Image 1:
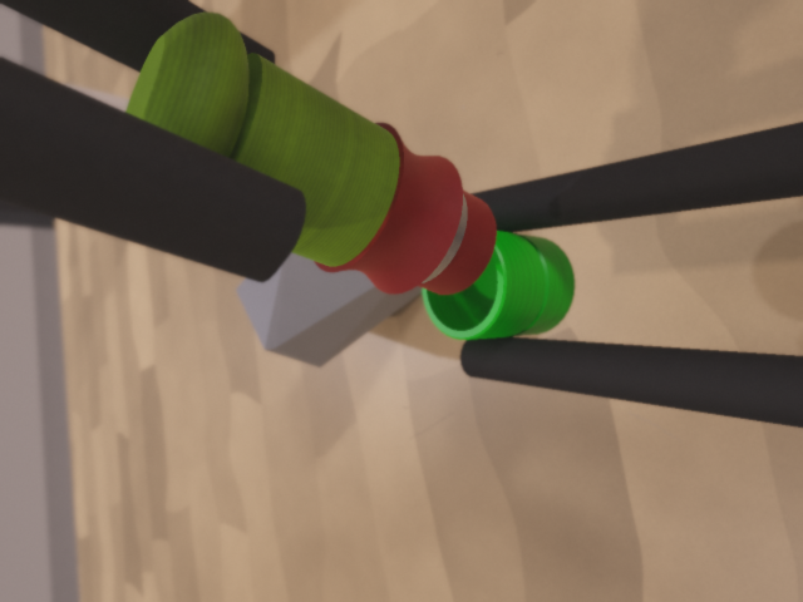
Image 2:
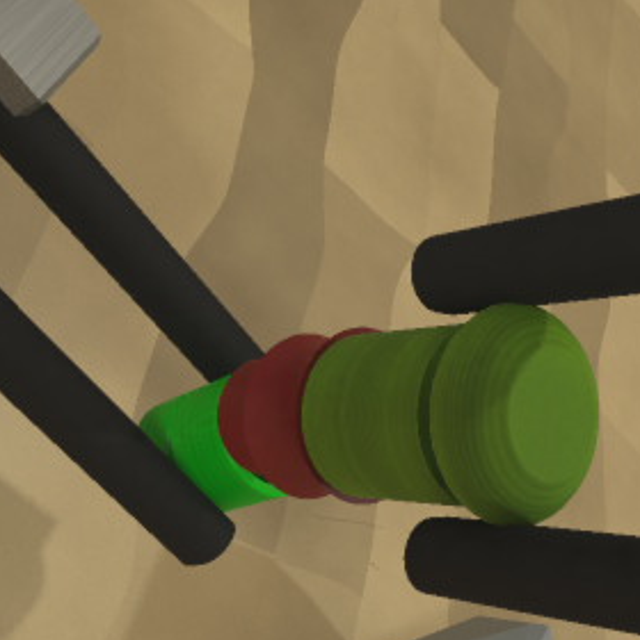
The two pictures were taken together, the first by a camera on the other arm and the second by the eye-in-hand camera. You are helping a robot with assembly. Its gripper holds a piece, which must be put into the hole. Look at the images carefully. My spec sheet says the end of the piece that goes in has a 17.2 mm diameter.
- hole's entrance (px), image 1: (459, 283)
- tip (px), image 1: (458, 247)
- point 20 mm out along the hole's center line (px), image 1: (376, 280)
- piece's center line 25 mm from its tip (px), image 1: (336, 189)
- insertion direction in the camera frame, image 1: [0.74, 0.00, 0.67]
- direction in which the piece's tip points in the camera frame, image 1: [0.75, 0.27, 0.60]
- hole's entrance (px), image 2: (271, 430)
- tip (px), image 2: (263, 416)
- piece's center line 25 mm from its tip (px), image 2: (380, 416)
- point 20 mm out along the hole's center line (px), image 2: (366, 398)
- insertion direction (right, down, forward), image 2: [-0.69, 0.23, 0.69]
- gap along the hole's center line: 8 mm
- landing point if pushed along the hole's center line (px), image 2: (229, 428)
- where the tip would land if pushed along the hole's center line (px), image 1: (488, 250)
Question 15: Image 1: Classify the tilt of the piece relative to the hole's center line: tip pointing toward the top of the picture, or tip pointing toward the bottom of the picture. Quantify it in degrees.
15° down
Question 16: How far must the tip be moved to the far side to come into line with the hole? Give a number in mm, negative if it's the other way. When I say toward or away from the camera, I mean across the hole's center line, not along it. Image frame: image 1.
6
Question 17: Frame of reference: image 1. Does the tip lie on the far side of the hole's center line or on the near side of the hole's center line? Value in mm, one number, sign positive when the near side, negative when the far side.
6
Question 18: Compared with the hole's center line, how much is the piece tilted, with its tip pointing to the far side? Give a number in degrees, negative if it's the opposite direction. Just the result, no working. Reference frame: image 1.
-5
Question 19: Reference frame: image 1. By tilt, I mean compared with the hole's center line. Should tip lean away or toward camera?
away
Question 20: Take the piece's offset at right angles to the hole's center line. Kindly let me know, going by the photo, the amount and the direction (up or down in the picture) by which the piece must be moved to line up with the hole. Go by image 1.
Down, 6 mm
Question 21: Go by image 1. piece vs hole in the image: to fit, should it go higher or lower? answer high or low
low
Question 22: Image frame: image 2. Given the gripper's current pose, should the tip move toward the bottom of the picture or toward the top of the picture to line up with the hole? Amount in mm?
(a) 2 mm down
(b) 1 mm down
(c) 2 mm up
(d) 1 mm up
a
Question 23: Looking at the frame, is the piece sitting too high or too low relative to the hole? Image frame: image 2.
Too high
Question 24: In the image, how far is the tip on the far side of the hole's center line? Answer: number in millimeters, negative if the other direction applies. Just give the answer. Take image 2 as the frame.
-9
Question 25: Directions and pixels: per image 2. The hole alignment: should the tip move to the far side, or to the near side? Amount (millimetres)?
9 mm to the far side
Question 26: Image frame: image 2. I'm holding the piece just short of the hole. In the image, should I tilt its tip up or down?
Down
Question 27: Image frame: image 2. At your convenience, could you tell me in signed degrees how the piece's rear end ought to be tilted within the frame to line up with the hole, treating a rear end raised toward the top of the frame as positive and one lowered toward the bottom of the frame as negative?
+11°
